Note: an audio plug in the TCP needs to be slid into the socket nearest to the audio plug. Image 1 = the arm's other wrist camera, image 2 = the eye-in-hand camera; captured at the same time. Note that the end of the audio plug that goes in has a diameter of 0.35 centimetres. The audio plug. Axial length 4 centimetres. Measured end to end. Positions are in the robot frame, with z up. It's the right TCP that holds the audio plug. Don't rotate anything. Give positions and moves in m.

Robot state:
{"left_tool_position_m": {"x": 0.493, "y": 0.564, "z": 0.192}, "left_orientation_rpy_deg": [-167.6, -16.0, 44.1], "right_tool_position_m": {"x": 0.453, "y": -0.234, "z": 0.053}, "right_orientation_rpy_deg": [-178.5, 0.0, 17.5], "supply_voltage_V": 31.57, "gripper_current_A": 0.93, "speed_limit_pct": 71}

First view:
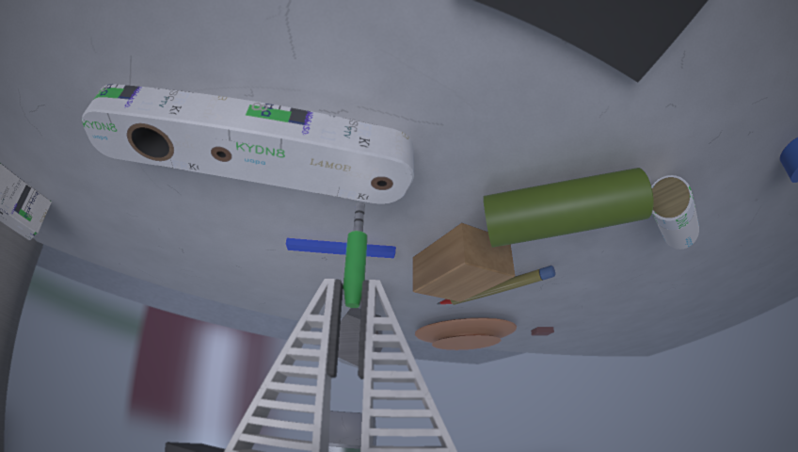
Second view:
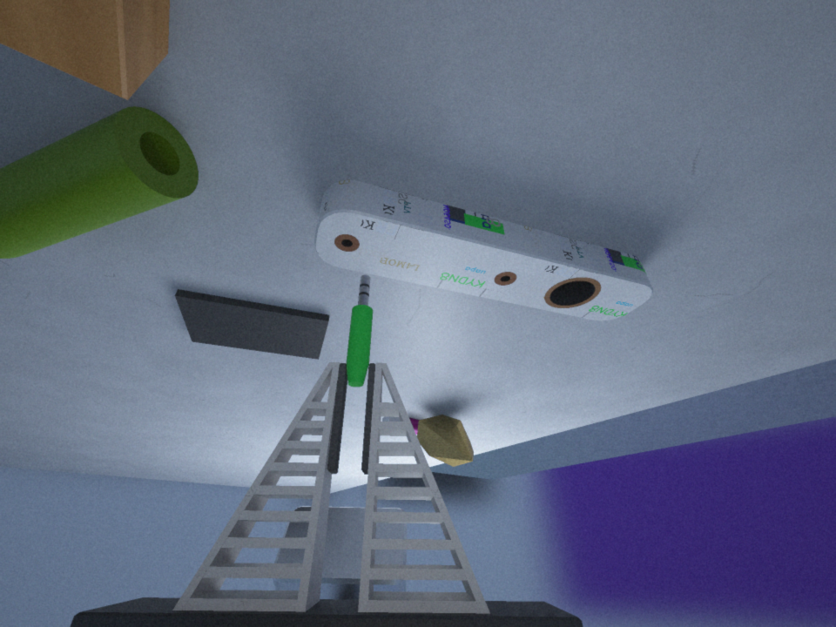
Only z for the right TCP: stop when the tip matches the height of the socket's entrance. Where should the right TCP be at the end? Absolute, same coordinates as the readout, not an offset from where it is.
{"x": 0.453, "y": -0.234, "z": 0.041}
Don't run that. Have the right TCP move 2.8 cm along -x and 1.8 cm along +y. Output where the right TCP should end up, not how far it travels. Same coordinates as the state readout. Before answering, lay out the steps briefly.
Now at {"x": 0.453, "y": -0.234, "z": 0.053}
Move by {"x": -0.028, "y": 0.018, "z": 0.000}
x: 0.453 - 0.028 = 0.425
y: -0.234 + 0.018 = -0.216
z: 0.053 + 0.000 = 0.053
Answer: {"x": 0.425, "y": -0.216, "z": 0.053}
